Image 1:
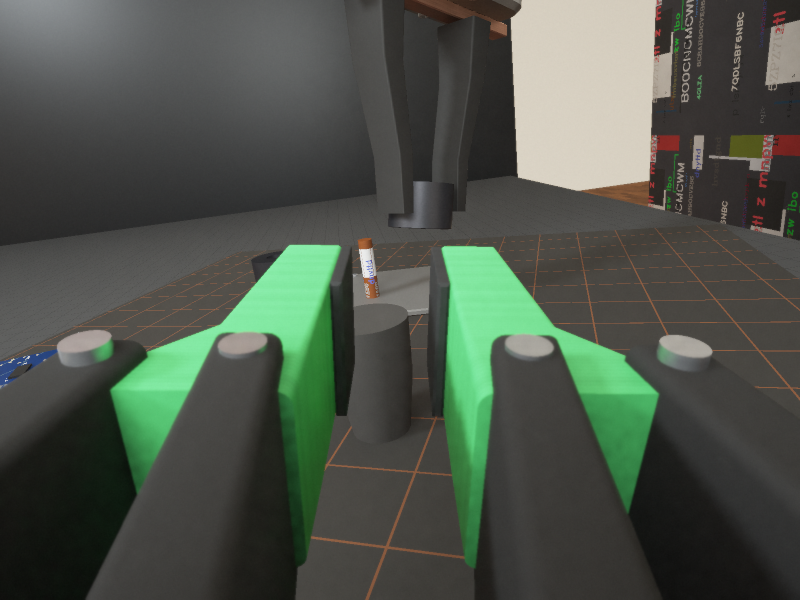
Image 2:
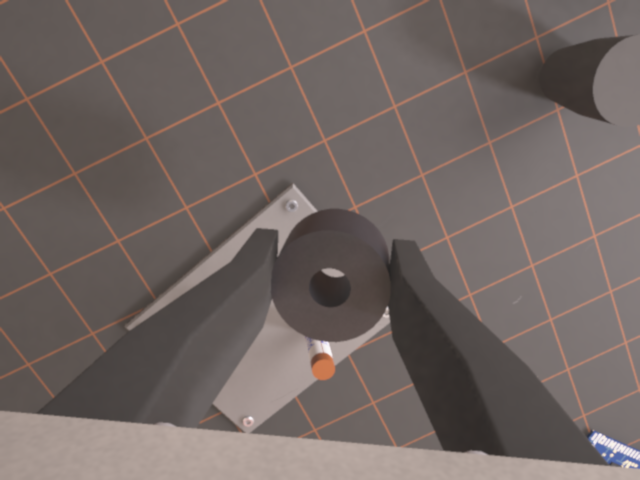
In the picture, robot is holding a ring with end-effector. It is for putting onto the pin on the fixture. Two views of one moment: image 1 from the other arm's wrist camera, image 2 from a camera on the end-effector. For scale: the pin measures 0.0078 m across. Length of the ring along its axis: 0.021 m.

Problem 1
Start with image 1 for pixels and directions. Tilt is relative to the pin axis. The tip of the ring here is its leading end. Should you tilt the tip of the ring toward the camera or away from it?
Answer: away
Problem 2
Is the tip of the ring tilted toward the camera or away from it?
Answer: toward
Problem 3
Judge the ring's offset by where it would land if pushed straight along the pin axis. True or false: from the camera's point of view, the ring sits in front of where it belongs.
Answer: True
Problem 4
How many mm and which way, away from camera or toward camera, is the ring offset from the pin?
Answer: 30.6 mm toward the camera.
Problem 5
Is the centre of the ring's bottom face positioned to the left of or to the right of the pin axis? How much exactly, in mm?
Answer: right, 29.1 mm
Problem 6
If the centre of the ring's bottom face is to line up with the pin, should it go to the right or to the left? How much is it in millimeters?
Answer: left, 29.1 mm
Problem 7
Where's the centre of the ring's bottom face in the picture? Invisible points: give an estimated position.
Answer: (419, 227)
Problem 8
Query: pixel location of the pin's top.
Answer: (364, 239)
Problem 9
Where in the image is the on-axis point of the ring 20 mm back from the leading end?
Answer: (421, 186)
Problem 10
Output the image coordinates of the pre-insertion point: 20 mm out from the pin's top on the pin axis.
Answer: (359, 203)
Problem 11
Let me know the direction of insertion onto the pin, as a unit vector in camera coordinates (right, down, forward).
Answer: [0.12, 0.94, 0.32]
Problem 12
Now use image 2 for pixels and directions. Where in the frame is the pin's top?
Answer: (323, 369)
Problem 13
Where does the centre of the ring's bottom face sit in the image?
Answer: (335, 259)
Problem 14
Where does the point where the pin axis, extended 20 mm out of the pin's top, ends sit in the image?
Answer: (332, 406)
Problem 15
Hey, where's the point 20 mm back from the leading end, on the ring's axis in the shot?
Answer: (330, 286)
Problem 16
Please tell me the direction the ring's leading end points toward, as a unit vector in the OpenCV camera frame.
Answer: [0.10, -0.31, 0.94]
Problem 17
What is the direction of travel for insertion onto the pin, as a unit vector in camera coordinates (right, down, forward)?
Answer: [-0.12, -0.32, 0.94]
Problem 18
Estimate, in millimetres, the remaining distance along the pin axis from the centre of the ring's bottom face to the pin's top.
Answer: 8.5 mm
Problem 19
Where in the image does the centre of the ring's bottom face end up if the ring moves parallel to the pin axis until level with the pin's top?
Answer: (331, 249)
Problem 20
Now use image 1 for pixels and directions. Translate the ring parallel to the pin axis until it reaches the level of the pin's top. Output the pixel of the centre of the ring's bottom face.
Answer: (421, 244)
